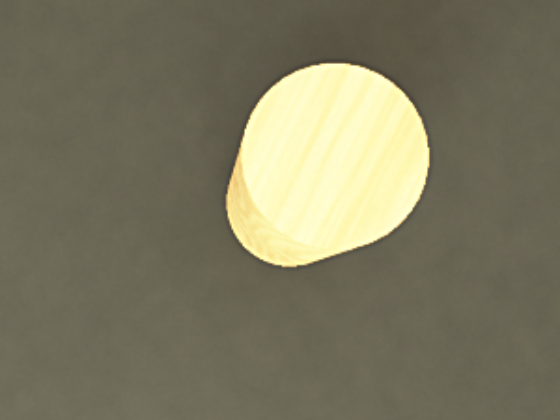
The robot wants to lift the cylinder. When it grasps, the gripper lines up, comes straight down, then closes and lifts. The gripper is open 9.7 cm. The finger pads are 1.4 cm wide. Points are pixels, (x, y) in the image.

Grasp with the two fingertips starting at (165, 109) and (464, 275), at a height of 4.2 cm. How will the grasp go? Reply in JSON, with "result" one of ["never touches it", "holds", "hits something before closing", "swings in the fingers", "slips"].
{"result": "holds"}
